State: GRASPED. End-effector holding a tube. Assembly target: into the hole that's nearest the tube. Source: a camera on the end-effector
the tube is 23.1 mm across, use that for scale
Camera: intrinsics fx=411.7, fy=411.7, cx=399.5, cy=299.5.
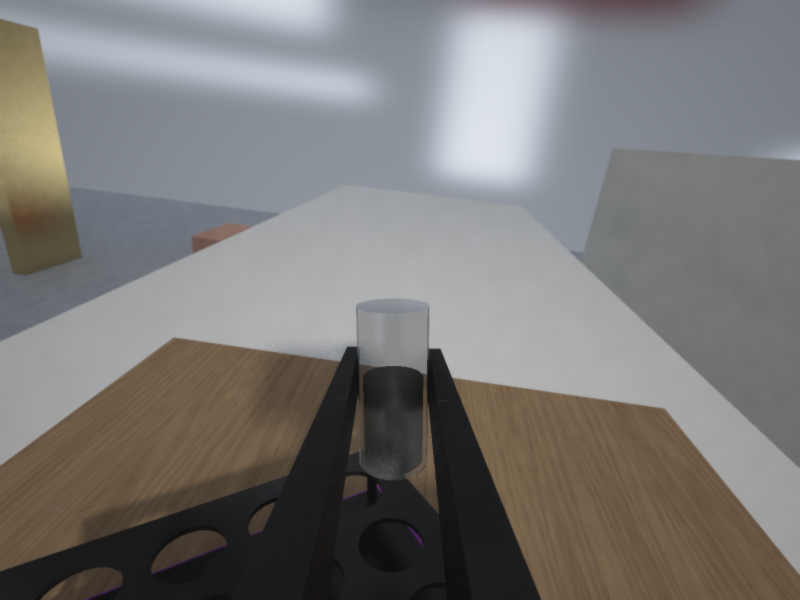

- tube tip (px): [393, 461]
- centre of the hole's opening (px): [391, 543]
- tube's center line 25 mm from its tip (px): [393, 392]
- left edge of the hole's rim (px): [358, 542]
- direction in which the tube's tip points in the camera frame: [0.00, 0.98, 0.19]
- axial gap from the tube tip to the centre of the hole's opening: 34.5 mm
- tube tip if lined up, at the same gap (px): [393, 461]
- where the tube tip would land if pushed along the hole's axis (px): [391, 543]
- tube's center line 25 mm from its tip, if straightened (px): [395, 395]

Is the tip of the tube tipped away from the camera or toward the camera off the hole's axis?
toward

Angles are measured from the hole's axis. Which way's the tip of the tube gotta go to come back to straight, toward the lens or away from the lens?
Away

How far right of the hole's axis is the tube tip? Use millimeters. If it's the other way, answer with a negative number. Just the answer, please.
-0.1

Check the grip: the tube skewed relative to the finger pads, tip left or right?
right
